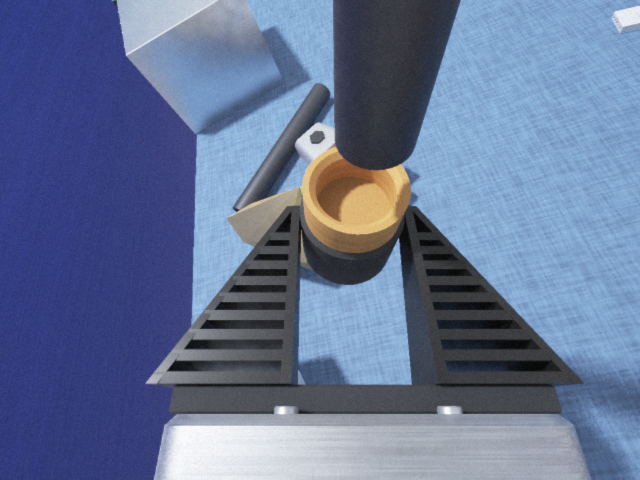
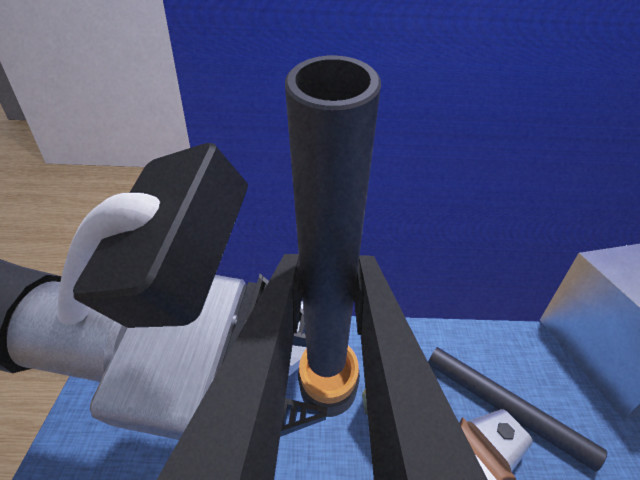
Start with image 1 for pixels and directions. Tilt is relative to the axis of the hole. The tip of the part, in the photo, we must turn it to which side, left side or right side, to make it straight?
left

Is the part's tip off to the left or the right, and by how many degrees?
The right, 3°

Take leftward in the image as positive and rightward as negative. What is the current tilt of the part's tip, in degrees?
-3°

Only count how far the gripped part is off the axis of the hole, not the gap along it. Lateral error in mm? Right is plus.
2.3 mm

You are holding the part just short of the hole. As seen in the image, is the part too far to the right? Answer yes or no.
Yes

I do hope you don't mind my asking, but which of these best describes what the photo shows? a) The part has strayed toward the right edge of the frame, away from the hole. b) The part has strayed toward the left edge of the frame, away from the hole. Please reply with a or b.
a
